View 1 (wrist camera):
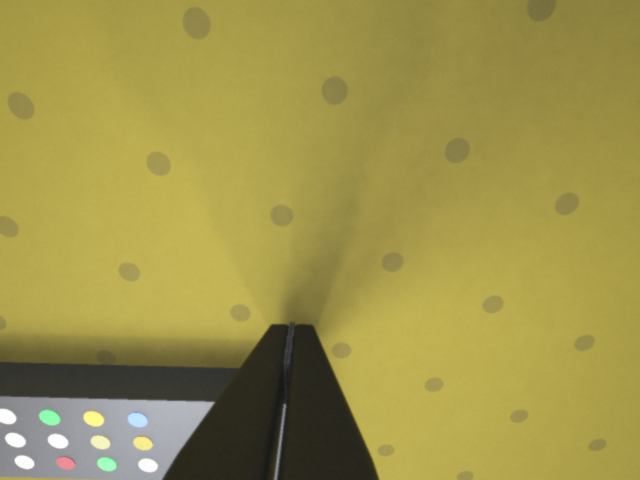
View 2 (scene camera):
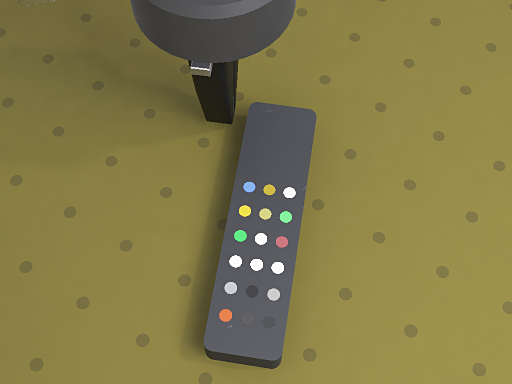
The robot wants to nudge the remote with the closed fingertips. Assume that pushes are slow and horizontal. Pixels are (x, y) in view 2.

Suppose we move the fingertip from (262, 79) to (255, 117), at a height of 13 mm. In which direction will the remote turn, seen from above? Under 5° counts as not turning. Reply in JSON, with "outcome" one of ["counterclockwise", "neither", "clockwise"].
{"outcome": "neither"}
